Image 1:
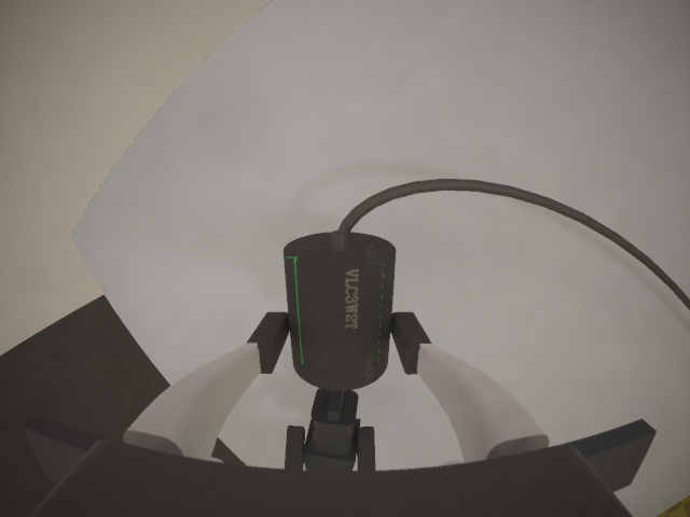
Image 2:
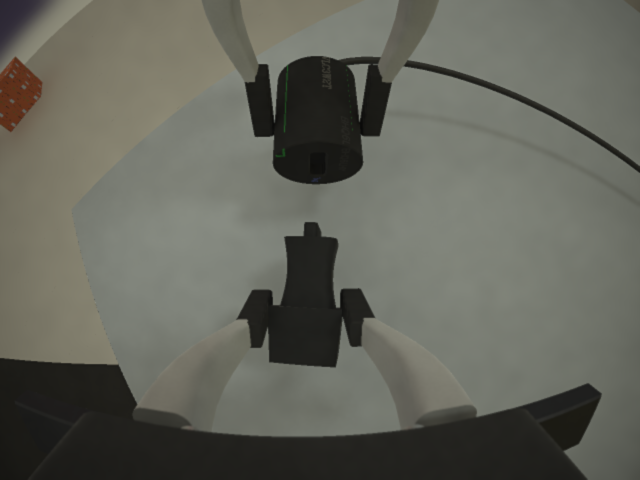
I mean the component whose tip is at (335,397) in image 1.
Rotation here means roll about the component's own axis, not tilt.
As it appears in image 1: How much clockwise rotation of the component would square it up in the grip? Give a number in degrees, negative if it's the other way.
-7
